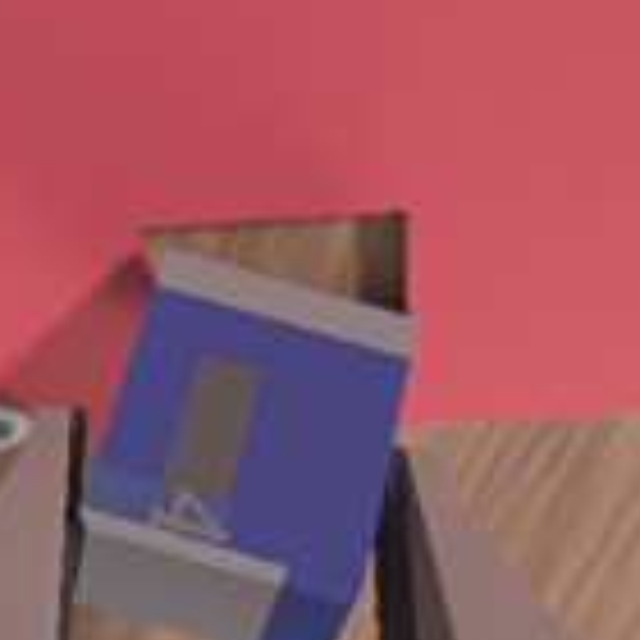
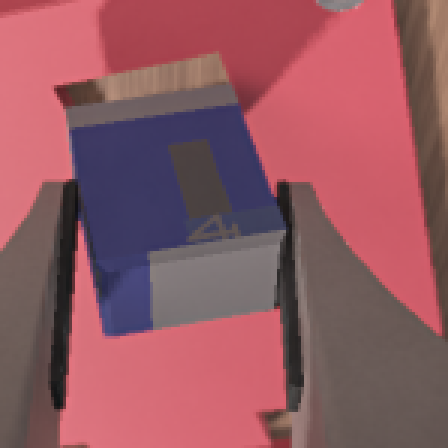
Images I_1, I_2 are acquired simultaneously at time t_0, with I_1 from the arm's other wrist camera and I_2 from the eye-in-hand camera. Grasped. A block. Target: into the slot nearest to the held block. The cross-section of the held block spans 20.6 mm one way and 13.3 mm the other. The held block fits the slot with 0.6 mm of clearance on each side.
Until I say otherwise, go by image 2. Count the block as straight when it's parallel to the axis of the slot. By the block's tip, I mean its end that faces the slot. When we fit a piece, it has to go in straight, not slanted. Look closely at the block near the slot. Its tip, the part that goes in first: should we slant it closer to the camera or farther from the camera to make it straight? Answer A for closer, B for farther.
A

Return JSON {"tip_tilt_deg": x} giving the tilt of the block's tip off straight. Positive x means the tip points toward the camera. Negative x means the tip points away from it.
{"tip_tilt_deg": -6.3}

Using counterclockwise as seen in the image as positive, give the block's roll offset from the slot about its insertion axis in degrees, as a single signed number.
-15.5

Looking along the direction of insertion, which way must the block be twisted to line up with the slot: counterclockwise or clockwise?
counterclockwise

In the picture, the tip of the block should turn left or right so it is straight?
right
